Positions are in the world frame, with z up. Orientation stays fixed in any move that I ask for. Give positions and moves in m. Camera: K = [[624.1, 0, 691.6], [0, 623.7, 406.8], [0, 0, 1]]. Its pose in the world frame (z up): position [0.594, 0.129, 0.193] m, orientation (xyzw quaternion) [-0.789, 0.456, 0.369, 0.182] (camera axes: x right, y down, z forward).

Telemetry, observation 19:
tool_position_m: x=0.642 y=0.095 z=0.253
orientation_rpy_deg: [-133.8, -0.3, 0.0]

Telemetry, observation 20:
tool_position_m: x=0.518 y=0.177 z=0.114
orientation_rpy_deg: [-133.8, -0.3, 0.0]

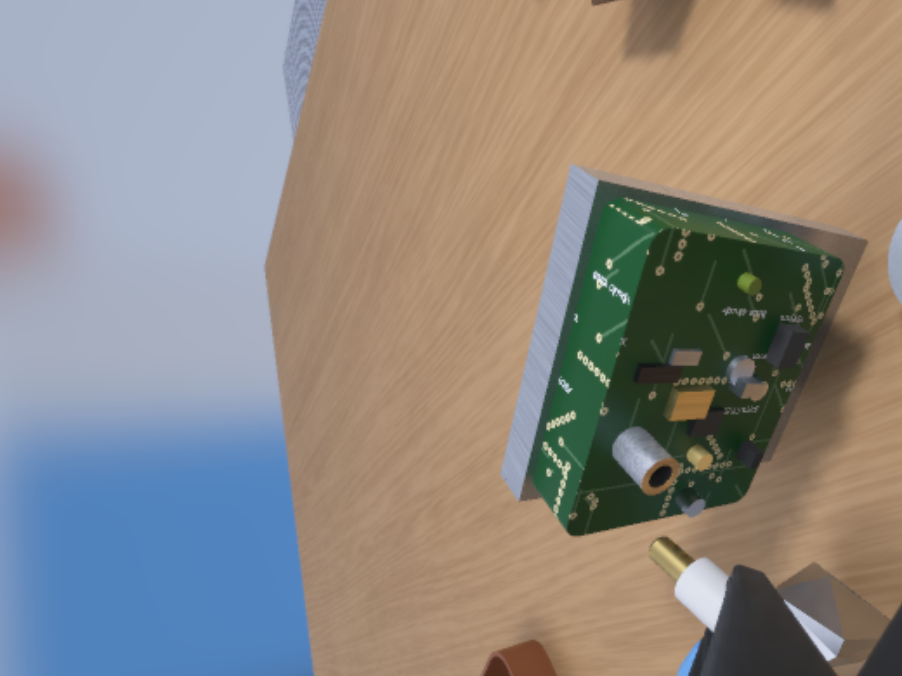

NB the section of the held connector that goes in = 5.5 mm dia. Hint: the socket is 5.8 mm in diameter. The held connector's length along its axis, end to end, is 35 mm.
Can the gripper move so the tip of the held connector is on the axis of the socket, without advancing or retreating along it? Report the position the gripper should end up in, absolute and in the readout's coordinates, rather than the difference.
x=0.528 y=0.177 z=0.111
